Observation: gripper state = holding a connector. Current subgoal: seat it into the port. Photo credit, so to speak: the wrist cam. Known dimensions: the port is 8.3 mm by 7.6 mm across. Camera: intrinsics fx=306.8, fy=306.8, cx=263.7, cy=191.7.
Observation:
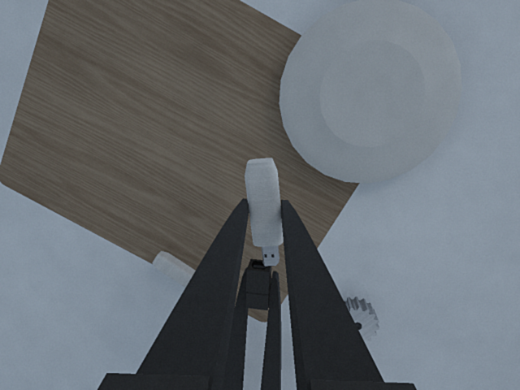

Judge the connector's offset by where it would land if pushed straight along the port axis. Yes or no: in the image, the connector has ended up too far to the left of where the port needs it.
No

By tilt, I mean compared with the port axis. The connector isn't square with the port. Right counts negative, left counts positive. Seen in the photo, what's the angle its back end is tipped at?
8°

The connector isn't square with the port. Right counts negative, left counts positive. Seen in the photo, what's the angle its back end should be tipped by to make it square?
-8°

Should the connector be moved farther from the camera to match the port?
Yes

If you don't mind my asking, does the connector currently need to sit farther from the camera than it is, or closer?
farther

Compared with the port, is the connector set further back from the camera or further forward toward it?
Further forward
